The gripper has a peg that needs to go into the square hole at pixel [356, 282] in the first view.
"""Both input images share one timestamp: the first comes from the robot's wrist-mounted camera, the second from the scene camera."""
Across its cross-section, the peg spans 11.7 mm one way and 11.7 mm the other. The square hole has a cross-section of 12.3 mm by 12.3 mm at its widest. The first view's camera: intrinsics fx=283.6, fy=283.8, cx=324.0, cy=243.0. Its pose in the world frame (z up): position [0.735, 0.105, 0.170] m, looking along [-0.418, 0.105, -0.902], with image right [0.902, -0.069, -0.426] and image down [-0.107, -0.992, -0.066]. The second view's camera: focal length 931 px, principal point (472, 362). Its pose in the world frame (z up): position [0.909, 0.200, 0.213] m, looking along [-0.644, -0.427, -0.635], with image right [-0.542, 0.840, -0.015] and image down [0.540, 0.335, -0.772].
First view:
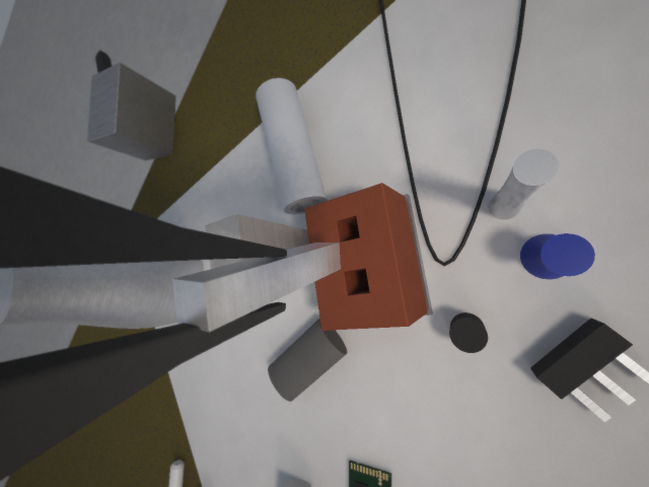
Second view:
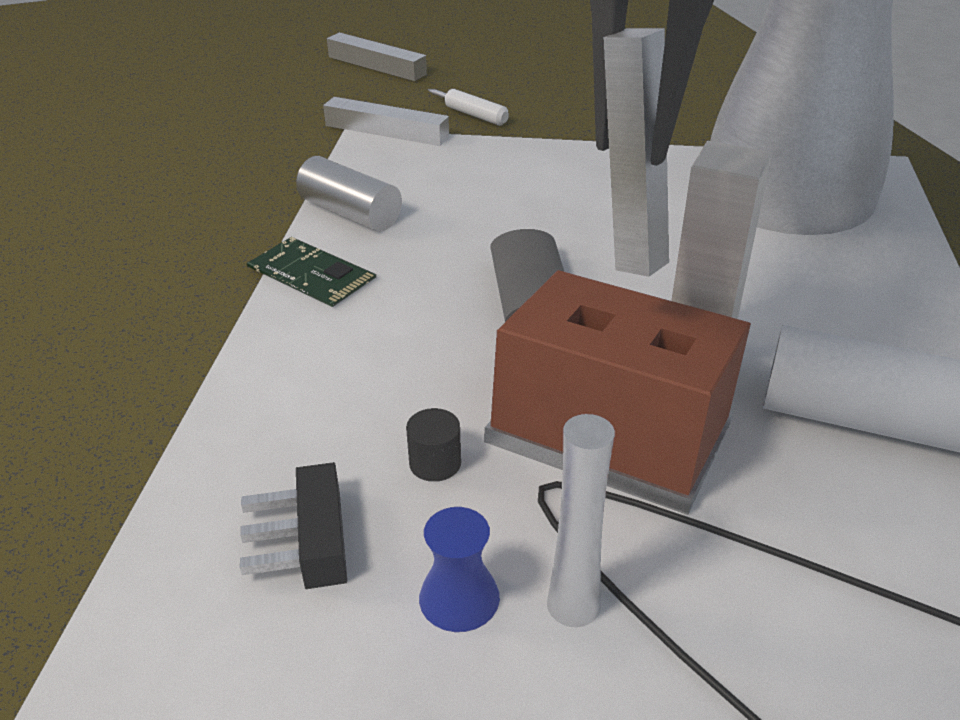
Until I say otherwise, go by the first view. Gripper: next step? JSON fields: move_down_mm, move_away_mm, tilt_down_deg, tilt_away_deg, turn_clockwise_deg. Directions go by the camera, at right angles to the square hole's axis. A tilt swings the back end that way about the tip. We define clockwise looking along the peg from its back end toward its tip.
{"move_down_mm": 13.5, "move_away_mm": -2.1, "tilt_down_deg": -10, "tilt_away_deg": 1, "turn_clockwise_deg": -12}
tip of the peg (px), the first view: (328, 255)
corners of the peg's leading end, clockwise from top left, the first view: (316, 242), (339, 242), (340, 269), (317, 267)
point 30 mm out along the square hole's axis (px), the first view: (324, 287)
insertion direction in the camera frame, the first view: [0.53, 0.04, 0.84]
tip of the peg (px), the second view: (642, 266)
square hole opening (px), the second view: (591, 317)
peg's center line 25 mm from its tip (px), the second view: (639, 187)
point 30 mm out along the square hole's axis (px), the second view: (602, 232)
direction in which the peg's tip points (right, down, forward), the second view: [0.12, 0.87, 0.47]
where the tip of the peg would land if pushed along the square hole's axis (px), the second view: (632, 328)
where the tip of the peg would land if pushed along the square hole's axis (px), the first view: (350, 255)
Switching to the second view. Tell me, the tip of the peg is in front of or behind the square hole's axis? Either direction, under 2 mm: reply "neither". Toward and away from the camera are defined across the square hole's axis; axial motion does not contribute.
in front
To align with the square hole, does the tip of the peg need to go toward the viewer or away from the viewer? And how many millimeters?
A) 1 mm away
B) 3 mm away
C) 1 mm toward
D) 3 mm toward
B
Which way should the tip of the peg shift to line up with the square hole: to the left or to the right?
left
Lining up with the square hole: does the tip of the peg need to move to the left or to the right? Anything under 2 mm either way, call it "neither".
left
